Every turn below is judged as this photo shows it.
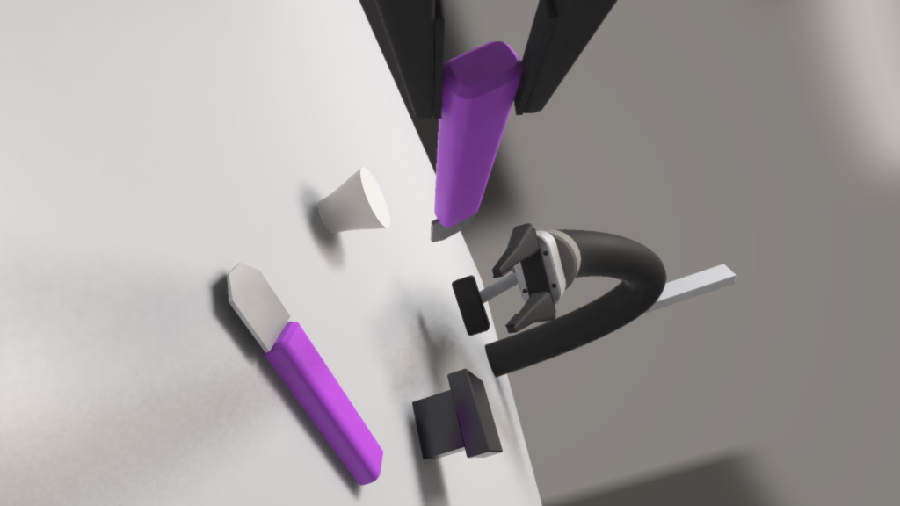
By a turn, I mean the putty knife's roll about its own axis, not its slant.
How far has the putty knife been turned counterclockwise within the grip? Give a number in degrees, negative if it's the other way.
26
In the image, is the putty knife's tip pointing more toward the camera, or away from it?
Away
